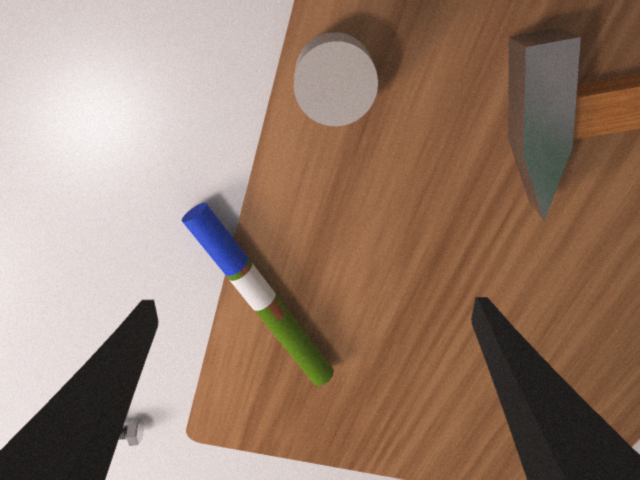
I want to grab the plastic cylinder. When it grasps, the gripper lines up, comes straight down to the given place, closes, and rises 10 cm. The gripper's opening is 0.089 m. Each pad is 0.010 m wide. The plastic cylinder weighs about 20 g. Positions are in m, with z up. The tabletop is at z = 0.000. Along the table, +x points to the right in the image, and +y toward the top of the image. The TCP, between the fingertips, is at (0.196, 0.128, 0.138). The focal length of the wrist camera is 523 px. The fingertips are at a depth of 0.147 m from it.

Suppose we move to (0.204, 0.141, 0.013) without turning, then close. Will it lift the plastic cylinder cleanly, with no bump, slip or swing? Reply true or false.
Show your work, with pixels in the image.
Open fingertips: (238, 119) and (427, 118)
Their height above the table: 0.013 m
Way in: clear.
The fingers overlap it by 0.007 m from their tips.
They meet a corner or a slope.
That's too steep for friction to hold.
Answer: false
